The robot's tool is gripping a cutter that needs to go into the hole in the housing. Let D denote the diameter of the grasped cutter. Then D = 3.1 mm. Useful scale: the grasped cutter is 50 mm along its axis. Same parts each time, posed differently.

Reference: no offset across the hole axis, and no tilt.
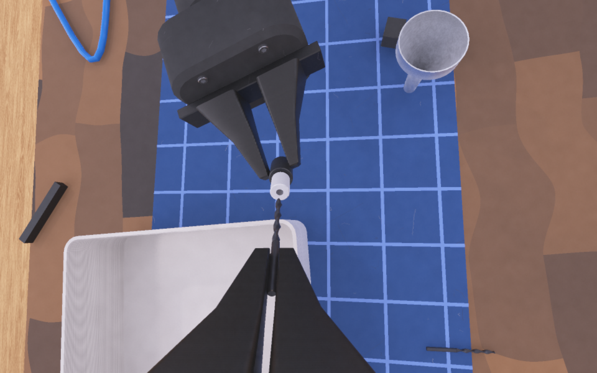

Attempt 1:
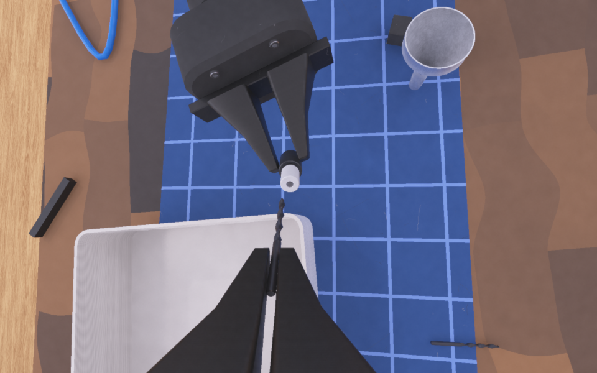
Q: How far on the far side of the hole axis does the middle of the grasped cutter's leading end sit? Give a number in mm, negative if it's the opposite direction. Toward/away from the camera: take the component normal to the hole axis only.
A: 2.0

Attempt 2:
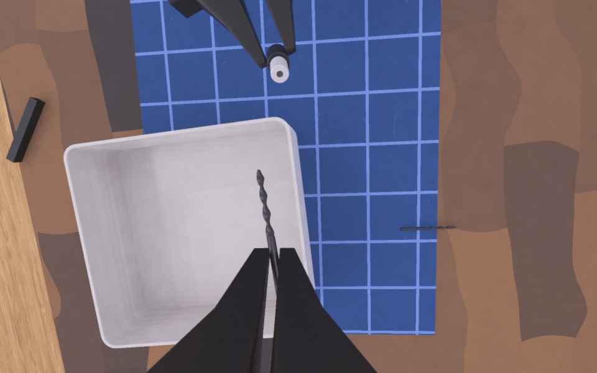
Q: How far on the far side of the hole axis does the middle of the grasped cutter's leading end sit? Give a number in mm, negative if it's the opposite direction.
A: 15.7

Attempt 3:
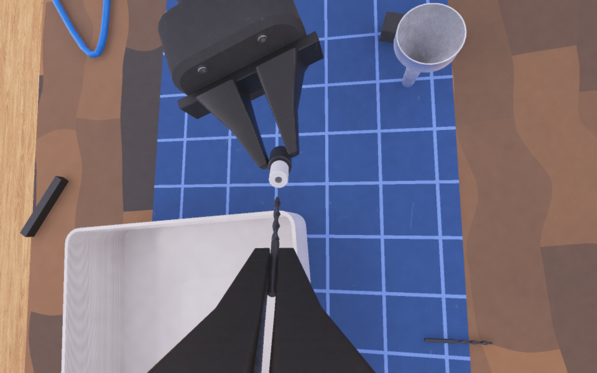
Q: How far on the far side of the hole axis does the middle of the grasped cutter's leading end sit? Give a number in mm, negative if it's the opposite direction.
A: 3.2

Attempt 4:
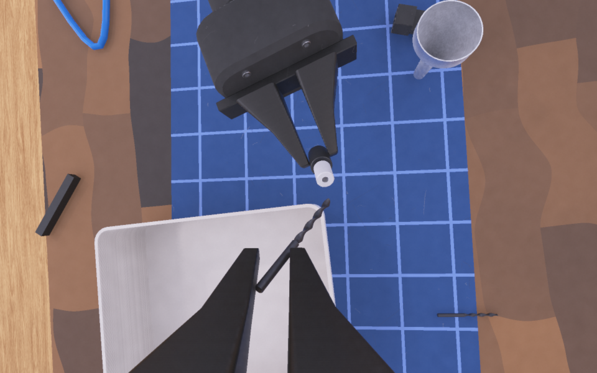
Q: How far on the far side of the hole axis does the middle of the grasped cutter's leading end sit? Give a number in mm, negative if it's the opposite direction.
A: -5.6

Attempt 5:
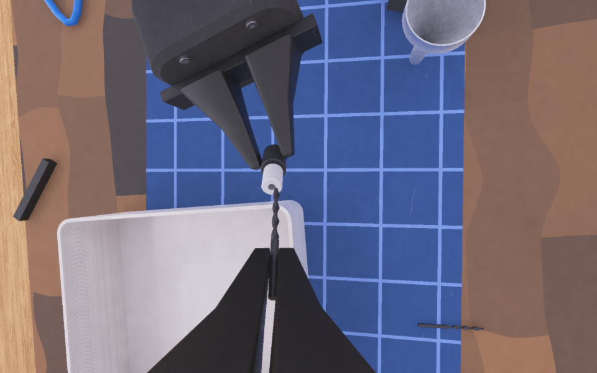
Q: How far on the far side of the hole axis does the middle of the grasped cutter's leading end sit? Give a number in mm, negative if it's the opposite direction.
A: -0.6
